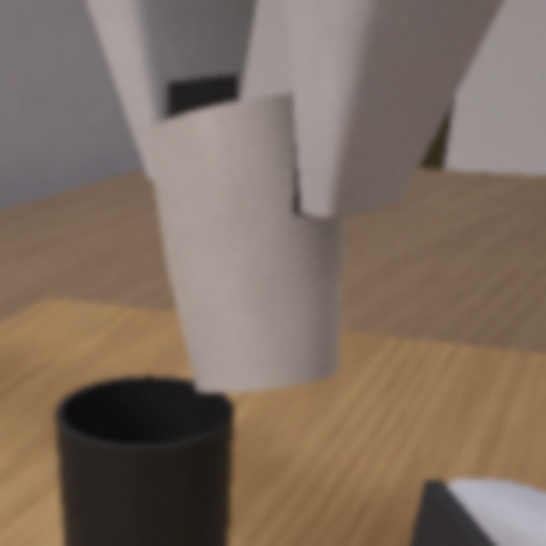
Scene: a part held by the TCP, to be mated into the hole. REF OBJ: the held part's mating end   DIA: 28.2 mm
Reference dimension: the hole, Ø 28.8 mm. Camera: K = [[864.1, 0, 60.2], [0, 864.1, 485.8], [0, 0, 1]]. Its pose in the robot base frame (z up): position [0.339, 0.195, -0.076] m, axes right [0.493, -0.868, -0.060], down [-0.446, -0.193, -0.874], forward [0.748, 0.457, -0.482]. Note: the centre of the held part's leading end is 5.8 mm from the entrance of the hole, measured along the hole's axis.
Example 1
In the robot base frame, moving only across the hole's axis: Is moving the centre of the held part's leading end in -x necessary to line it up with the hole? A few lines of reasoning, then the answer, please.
Move right ≈ -20.6 mm, along [0.36, -0.93, 0.00]
Move away from the camera ≈ 0.6 mm, along [0.93, 0.36, 0.00]
x: -20.6 × 0.36 + 0.6 × 0.93 = -6.9 mm
So: Yes
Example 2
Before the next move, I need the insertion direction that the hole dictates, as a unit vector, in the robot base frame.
[0.00, 0.00, -1.00]
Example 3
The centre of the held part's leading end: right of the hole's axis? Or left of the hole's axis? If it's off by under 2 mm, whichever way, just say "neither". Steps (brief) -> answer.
Bottom at [265, 379], hole at [143, 408]
Gap along the axis ≈ 5.8 mm
Pushed straight in, it lands at [263, 410]
Its miss has a component of 120.5 px right
Scale that way ≈ 5.85 px/mm
Offset = 120.5 / 5.85 = 20.6 mm
So: Right
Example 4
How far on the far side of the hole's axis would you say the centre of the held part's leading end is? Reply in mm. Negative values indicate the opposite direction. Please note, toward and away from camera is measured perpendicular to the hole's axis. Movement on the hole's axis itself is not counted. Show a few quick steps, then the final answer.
Bottom at [265, 379], hole at [143, 408]
Gap along the axis ≈ 5.8 mm
Pushed straight in, it lands at [263, 410]
Its miss has a component of 1.3 px toward the camera
Scale that way ≈ 2.36 px/mm
Offset = 1.3 / 2.36 = 0.6 mm
So: -0.6
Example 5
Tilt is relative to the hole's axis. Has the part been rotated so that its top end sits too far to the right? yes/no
no
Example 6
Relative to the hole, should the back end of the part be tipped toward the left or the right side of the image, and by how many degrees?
Toward the right side, 7 degrees
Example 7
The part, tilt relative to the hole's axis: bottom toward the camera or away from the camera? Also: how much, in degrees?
Toward, 15 degrees
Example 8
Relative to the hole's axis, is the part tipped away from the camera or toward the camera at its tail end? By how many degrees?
Away, 15 degrees
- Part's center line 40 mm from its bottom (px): [242, 127]
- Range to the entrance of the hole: 15.3 cm
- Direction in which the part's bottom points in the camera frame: [0.15, 0.96, 0.22]
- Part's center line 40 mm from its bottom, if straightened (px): [280, 122]
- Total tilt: 16 degrees
